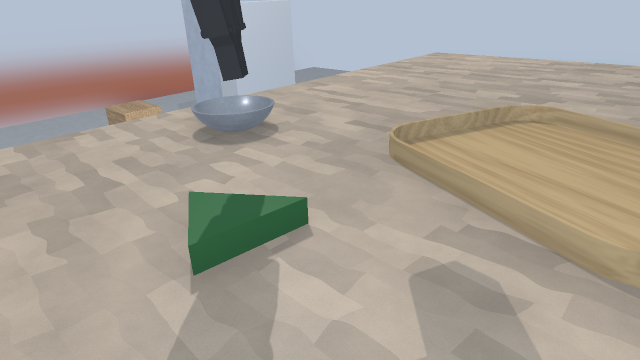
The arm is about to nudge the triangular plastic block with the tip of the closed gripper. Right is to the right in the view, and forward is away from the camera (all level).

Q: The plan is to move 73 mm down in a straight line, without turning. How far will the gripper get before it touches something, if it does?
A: All the way
